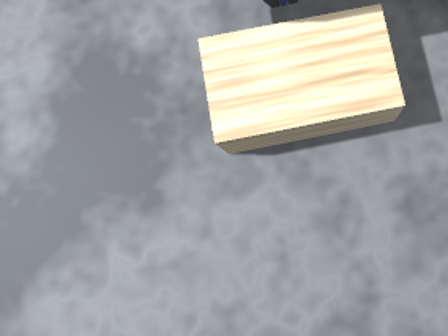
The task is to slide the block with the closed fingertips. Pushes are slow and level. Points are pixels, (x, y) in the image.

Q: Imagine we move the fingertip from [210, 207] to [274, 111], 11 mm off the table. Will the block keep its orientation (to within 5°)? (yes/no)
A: no
